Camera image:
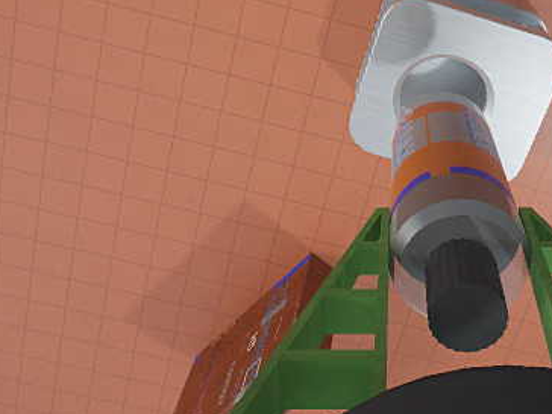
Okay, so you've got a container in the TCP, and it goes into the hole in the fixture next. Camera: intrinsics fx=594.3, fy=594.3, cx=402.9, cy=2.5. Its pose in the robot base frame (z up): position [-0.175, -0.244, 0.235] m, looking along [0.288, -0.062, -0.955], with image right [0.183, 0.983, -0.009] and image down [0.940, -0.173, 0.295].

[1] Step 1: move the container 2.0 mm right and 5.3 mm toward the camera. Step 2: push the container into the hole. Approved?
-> No. That move goes the wrong way. Swing the container's rear end 4° away from the camera, pivoting on its leading end. Move the container 2.0 mm right and 5.3 mm away from the camera. Then push it straight in.
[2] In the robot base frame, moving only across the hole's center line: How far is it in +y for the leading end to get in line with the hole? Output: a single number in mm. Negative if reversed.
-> 1.6
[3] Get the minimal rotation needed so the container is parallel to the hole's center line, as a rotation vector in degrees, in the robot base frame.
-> [2, 4, 0]
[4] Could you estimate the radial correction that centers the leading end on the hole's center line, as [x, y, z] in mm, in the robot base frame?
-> [5.4, 1.6, 0.0]
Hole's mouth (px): (443, 101)
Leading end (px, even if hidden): (440, 134)
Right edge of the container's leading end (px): (481, 130)
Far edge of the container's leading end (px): (445, 171)
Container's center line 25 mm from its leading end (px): (447, 181)
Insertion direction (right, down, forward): [0.01, -0.29, 0.96]
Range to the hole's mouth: 19.8 cm
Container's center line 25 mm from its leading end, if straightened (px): (446, 188)
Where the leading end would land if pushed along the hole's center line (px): (435, 87)
